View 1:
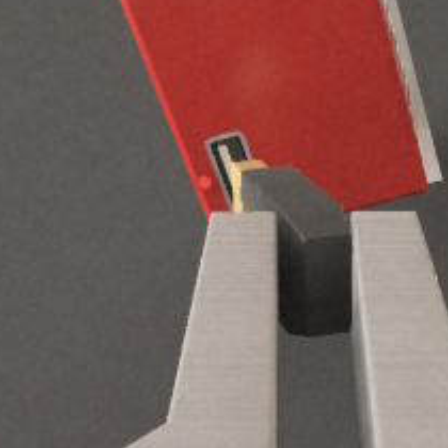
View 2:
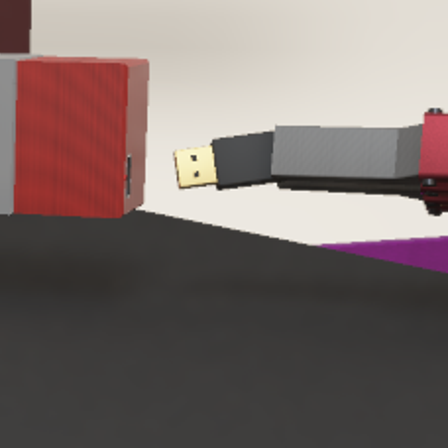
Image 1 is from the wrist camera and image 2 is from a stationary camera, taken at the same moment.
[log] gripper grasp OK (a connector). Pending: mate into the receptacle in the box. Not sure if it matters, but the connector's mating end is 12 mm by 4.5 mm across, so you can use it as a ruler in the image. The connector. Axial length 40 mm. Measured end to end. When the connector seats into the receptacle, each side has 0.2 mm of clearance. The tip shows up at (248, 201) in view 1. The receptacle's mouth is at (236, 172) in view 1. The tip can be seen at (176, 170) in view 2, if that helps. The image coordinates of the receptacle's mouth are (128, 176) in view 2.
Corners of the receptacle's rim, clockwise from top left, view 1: (209, 143), (238, 134), (263, 201), (234, 209)
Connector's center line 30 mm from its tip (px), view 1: (305, 261)
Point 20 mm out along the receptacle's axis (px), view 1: (232, 237)
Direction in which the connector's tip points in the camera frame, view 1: [-0.27, -0.33, 0.91]
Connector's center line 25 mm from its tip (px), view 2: (254, 159)
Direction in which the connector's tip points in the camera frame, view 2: [-0.99, 0.13, 0.03]
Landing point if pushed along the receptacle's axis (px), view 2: (130, 168)
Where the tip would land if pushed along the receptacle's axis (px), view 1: (250, 156)

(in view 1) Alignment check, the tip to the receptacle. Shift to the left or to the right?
Left

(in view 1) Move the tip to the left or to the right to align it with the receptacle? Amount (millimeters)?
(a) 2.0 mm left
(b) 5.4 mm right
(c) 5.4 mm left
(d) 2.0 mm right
a

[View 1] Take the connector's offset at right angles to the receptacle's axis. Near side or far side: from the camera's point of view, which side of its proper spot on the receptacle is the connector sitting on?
Near side

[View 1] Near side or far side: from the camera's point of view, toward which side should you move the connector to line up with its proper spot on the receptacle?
Far side

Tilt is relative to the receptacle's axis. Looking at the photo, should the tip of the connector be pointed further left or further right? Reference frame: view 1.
It should be pointed further right.

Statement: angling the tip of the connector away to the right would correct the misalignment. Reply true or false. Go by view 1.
true

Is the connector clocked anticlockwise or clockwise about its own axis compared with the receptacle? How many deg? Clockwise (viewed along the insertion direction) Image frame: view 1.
Clockwise, 17 deg

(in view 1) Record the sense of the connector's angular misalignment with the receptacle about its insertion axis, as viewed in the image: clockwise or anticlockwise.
clockwise

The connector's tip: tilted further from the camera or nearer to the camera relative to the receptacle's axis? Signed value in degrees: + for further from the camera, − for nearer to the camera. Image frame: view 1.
+15

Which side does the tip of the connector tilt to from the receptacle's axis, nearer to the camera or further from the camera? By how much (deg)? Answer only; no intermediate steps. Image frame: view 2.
Nearer, 18 deg

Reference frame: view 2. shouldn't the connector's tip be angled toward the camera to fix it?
no
